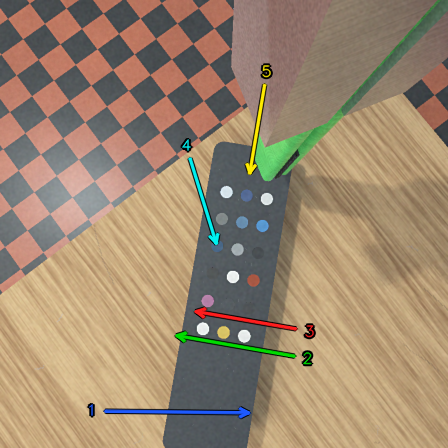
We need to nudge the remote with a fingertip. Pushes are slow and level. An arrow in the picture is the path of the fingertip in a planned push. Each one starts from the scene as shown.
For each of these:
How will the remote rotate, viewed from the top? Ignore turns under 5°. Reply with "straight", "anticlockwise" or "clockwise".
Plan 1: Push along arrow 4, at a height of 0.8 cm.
clockwise
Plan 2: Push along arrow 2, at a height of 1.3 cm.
clockwise
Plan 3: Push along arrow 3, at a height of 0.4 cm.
clockwise
